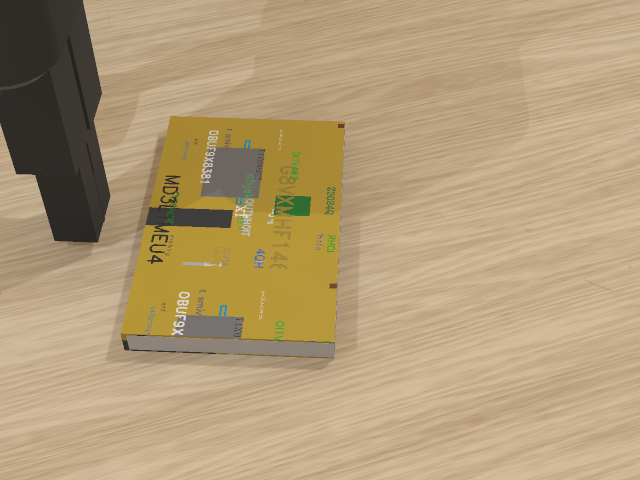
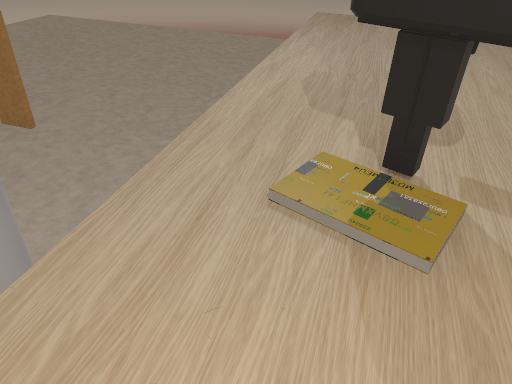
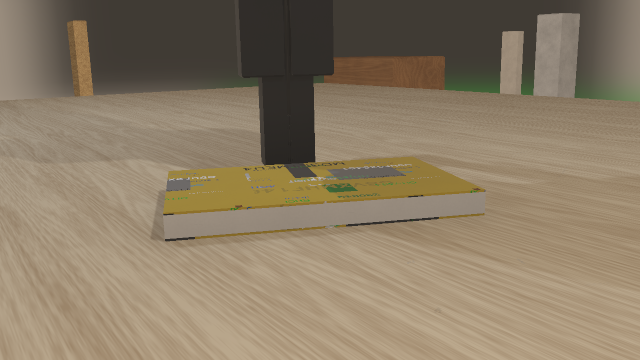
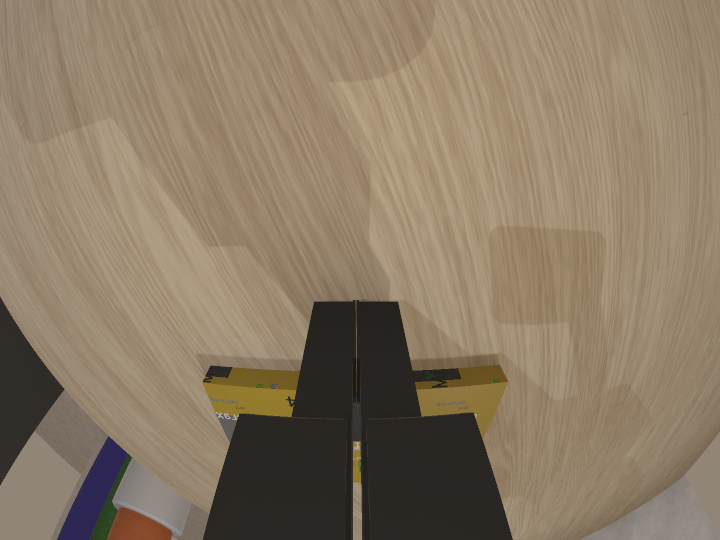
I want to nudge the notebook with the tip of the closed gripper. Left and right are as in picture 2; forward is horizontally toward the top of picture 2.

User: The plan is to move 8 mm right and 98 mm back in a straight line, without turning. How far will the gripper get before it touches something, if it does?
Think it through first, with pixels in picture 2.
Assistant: Path of the gripper's tip: [400, 168] to [453, 238]
Height above the table: 5 mm to 5 mm
After 28 mm, a finger hits the notebook at [408, 189].
Answer: About 28 mm
